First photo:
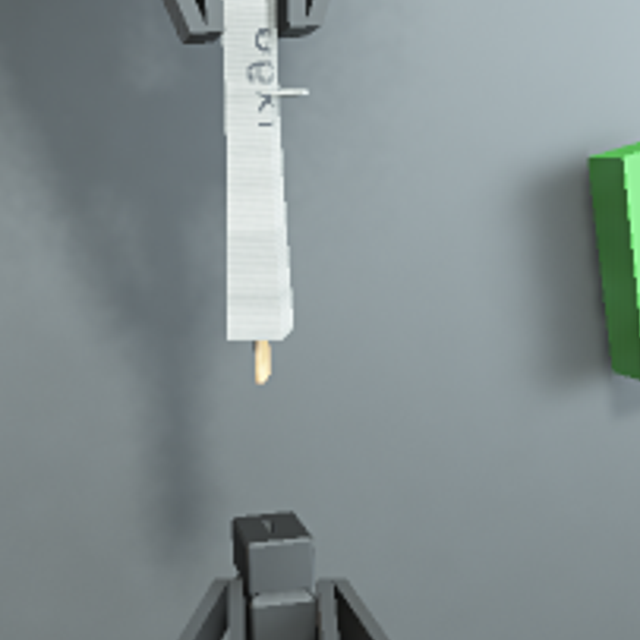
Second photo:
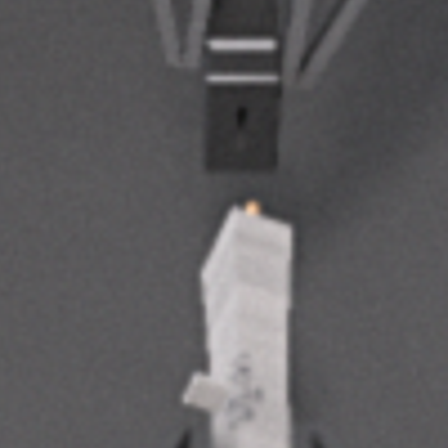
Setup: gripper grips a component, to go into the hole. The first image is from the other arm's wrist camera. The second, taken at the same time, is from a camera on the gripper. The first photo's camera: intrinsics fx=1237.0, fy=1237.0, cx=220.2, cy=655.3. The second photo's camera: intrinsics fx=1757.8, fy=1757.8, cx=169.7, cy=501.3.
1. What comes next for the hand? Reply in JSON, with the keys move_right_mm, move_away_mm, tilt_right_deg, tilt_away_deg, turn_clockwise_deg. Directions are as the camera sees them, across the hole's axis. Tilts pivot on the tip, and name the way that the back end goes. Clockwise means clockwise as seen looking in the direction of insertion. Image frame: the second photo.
{"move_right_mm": -0.1, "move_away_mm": 0.0, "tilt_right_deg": 1, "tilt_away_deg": 2, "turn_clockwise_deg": -20}

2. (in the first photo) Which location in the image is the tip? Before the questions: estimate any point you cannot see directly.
(262,378)

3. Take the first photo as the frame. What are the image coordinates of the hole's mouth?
(271,526)

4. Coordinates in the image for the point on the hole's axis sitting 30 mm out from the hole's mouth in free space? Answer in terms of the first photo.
(257,271)

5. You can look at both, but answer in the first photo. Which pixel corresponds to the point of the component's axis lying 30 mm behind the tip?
(252,96)

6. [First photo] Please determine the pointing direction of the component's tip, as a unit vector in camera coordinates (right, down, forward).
[0.05, 0.91, 0.41]

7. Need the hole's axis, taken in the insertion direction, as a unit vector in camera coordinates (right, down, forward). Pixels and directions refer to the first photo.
[0.07, 0.92, 0.38]

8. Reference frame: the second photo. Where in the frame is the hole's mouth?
(241,127)

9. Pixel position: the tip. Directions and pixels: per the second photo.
(245,221)

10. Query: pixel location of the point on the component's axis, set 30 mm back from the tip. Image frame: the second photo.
(249,405)

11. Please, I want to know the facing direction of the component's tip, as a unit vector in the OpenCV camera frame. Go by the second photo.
[0.02, -0.67, 0.74]

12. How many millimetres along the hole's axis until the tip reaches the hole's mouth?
18.0 mm

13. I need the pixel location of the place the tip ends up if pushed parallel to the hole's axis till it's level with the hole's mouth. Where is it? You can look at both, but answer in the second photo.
(242,127)

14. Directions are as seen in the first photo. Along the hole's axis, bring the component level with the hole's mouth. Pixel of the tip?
(270,526)

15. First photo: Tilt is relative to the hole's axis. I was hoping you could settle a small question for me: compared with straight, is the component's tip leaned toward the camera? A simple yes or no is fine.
No
